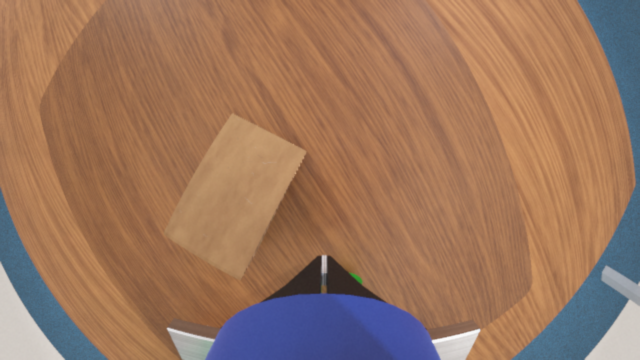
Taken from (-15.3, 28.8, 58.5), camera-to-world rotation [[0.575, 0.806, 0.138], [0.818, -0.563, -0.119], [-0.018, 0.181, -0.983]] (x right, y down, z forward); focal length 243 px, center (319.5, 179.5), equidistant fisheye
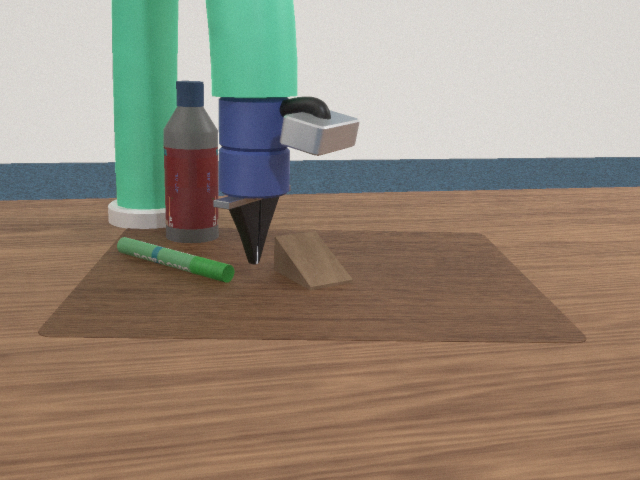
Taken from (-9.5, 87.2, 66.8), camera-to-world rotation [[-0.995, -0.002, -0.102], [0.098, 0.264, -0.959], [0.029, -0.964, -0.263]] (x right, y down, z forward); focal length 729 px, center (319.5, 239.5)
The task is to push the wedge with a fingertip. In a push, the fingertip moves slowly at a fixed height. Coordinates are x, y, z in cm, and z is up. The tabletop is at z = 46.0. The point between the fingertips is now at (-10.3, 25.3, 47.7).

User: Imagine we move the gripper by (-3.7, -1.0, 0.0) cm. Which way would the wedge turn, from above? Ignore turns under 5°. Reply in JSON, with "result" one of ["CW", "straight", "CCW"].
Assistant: {"result": "CCW"}

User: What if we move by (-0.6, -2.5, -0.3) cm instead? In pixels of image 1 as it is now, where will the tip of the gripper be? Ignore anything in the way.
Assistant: (279, 272)

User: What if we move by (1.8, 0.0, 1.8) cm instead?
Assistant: (345, 306)

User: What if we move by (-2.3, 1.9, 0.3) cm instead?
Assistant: (329, 206)

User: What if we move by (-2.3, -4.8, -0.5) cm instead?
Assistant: (230, 265)

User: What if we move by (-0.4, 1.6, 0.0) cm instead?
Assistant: (346, 238)
